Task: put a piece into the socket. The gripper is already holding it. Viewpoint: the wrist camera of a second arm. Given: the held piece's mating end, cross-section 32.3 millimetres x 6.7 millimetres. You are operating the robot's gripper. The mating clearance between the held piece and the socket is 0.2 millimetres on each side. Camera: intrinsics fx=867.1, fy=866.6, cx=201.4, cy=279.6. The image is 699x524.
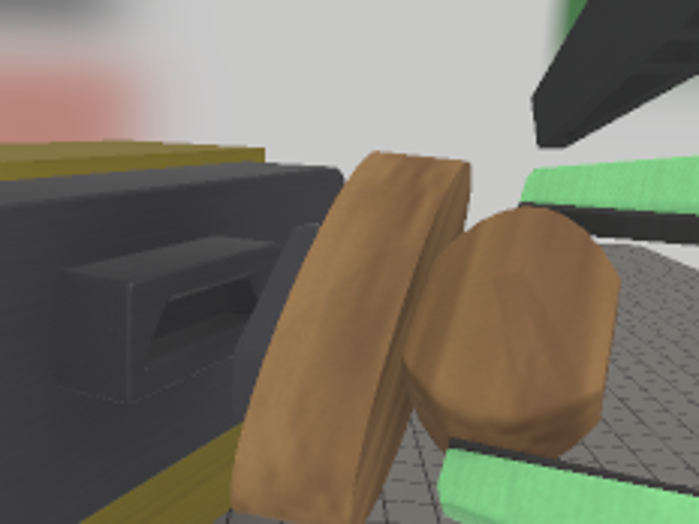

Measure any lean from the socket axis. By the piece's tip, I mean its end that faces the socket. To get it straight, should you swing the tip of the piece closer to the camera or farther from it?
farther

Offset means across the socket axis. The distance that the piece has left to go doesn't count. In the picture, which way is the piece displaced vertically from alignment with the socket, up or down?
Up

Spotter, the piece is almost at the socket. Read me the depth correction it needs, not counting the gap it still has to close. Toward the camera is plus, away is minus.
-5.4 mm

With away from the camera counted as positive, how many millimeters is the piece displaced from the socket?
-5.4 mm

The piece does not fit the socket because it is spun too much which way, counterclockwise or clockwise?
counterclockwise

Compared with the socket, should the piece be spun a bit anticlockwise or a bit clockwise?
clockwise

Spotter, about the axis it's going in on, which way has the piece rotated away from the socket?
Counterclockwise
